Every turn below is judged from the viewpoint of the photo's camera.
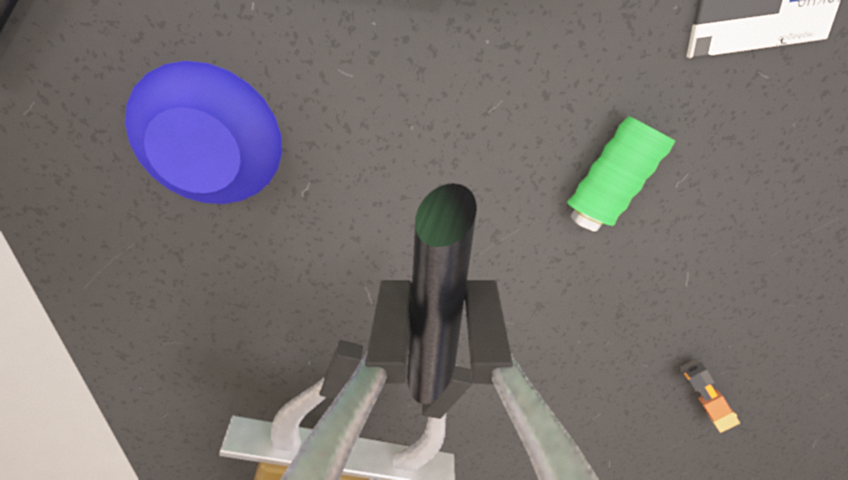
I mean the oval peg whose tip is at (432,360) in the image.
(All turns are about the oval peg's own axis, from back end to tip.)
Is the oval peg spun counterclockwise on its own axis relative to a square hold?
No
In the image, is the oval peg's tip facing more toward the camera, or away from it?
Away
